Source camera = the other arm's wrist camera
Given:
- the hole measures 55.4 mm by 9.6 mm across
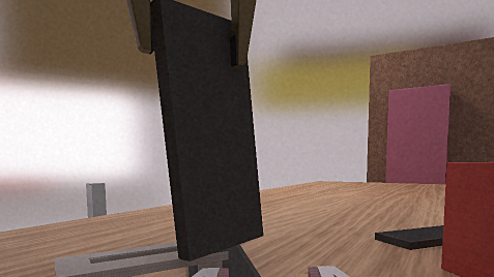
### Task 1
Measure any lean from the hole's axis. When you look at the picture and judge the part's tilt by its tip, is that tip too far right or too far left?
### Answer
The tip is too far right.

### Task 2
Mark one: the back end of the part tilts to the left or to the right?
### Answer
left

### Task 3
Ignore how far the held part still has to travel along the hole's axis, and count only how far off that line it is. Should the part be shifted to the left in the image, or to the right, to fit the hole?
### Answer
It should be shifted to the left.
